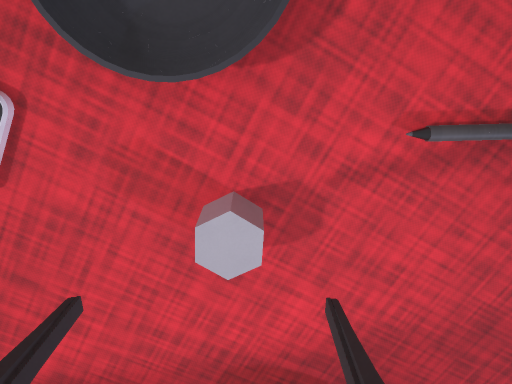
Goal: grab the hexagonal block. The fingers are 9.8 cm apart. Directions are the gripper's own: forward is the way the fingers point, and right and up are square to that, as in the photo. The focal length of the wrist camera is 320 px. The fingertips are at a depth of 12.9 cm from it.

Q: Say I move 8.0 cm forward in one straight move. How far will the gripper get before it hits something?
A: All the way

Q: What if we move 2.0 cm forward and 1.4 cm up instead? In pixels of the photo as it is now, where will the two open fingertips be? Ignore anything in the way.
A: (100, 247) and (318, 248)

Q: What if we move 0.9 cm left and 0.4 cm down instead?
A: (61, 310) and (302, 311)

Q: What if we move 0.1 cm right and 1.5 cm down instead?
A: (91, 331) and (325, 333)

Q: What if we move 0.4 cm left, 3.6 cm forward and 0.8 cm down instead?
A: (113, 269) and (302, 270)
